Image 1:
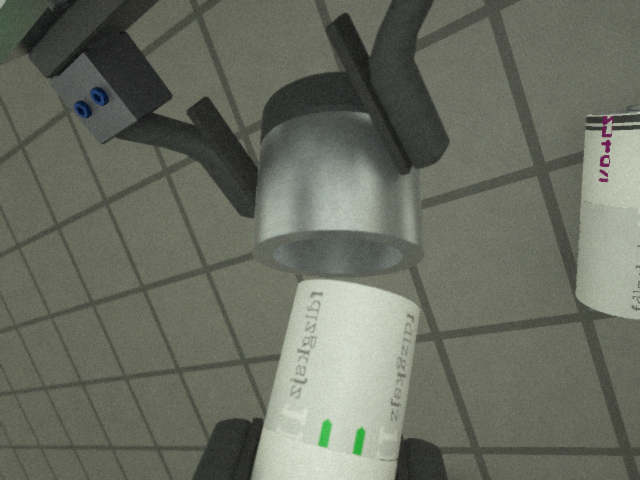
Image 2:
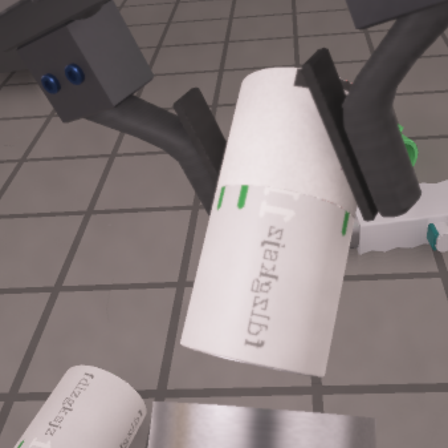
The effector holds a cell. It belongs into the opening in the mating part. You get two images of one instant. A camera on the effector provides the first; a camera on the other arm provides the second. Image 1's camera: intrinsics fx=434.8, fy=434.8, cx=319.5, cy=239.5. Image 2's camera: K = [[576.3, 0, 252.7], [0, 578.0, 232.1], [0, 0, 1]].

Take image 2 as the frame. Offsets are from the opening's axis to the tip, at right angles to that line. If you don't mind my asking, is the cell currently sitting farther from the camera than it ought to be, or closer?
farther

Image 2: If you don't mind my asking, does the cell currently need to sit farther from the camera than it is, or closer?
closer

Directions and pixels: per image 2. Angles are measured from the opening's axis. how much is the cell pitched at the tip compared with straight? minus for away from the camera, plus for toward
-8°

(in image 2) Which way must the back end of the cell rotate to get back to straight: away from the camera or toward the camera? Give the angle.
Away from the camera, 8°

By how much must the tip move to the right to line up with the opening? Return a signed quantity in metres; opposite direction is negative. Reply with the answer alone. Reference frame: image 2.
0.0027

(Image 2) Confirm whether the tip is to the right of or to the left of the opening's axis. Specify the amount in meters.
0.0027 m left

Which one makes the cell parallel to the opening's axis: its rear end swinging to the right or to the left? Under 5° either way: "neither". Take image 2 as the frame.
left
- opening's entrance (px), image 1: (337, 258)
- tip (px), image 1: (358, 297)
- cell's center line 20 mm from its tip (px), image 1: (338, 395)
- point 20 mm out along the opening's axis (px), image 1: (335, 354)
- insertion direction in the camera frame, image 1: [0.03, -0.95, 0.31]
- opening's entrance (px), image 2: (264, 410)
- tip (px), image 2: (251, 361)
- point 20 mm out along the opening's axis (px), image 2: (271, 291)
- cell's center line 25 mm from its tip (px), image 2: (280, 225)
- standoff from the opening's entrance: 0.0081 m
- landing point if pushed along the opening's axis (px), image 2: (248, 409)
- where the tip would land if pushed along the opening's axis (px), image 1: (358, 260)
